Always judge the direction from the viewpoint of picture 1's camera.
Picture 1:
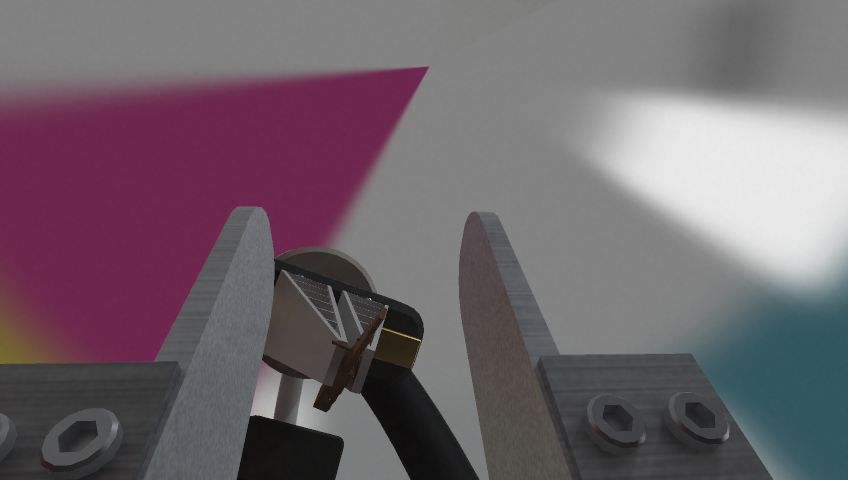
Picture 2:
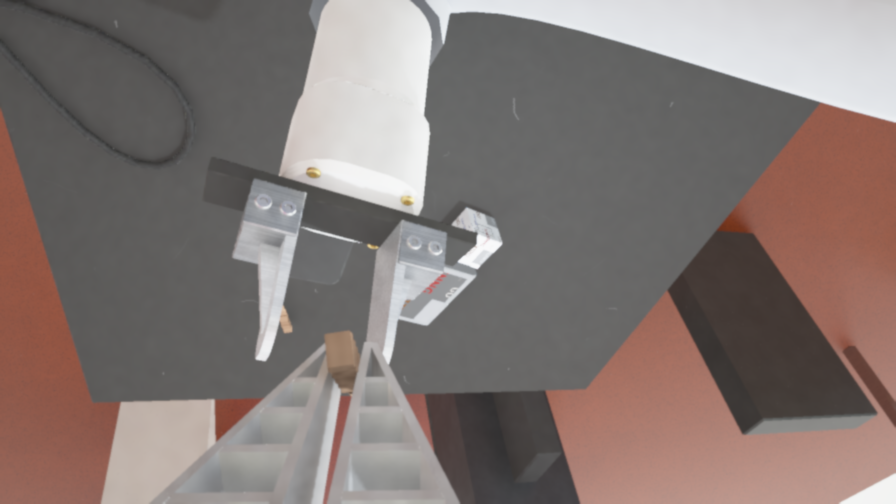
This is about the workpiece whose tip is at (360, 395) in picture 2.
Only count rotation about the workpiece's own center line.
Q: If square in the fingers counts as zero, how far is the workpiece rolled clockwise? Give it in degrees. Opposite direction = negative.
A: 9
